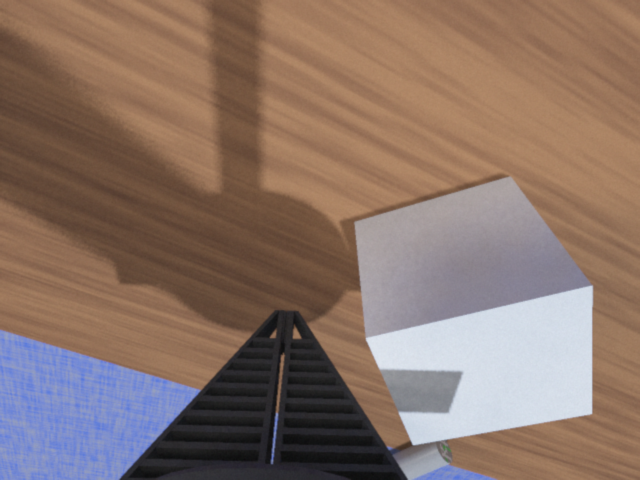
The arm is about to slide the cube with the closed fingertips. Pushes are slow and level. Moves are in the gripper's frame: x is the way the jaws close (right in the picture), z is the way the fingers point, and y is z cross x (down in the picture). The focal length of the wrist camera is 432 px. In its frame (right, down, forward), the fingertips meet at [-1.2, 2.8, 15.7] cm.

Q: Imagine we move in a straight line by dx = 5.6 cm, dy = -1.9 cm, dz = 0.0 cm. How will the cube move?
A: It slides, and turns clockwise by about 35° (seen from above).

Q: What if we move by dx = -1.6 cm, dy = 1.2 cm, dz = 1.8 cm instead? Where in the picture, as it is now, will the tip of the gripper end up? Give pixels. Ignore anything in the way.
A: [252, 304]

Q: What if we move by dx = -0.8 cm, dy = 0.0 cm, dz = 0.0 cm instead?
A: [264, 316]

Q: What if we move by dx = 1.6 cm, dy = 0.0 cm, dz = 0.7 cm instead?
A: [330, 305]

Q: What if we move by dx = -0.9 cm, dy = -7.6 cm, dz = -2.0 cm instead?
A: [233, 141]

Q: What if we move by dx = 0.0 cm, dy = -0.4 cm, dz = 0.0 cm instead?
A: [286, 309]

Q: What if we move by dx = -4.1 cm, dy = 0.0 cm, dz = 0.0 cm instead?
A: [173, 313]
